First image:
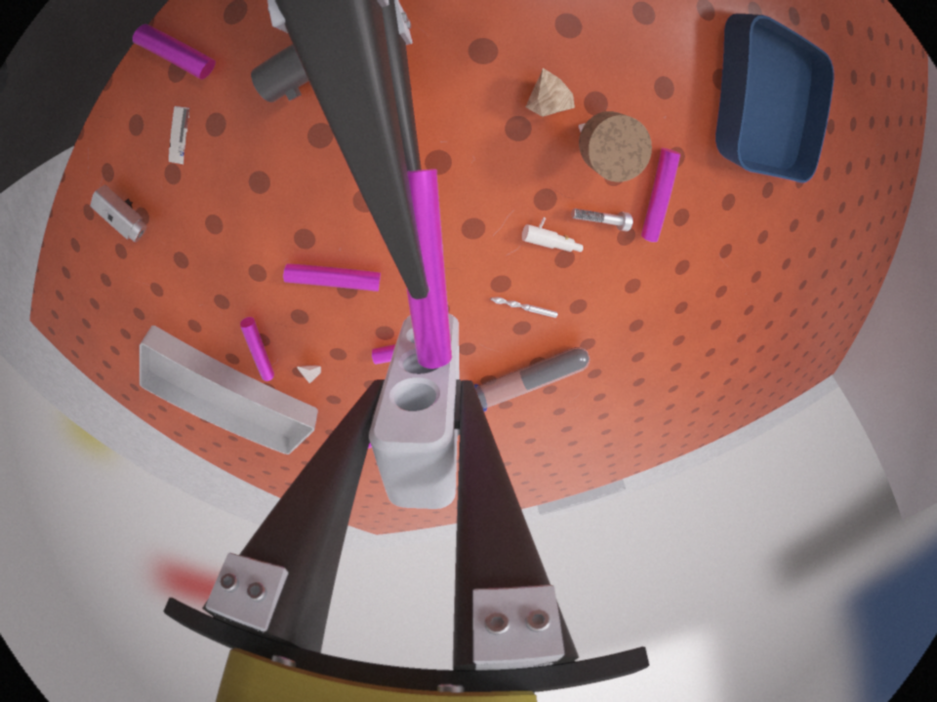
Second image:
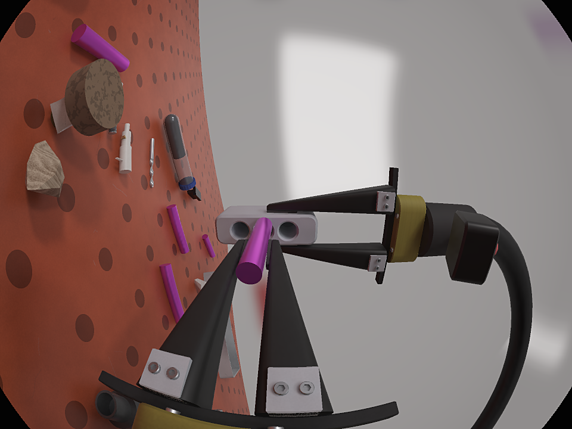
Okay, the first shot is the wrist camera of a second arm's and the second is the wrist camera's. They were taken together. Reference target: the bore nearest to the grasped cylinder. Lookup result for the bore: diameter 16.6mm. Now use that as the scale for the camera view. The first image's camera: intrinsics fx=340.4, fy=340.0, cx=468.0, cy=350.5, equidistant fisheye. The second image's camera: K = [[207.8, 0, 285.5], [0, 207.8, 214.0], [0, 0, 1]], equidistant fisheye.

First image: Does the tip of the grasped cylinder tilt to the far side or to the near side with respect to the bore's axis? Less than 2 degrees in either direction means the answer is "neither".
neither
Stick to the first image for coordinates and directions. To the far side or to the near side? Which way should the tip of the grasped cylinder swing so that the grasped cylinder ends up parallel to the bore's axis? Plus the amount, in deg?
1 degree to the far side
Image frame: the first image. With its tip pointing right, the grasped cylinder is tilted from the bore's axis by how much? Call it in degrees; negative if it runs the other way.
3
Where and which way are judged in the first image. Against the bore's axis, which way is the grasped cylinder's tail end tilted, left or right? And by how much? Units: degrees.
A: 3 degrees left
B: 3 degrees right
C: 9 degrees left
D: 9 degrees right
A
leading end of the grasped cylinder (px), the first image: (434, 357)
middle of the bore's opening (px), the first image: (421, 360)
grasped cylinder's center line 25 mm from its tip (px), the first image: (428, 305)
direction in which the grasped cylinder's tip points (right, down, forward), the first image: [0.05, 0.83, 0.55]
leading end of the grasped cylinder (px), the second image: (263, 225)
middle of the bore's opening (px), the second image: (263, 231)
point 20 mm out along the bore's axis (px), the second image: (261, 239)
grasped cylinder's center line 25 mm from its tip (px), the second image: (260, 236)
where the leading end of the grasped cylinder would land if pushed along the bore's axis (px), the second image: (264, 224)
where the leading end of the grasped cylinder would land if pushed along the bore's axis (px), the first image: (435, 361)
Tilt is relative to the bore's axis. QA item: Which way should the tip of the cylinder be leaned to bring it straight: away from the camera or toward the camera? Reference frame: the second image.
The tip should be leaned 3° away from the camera.
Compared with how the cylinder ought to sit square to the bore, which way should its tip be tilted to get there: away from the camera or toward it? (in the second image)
Away from the camera
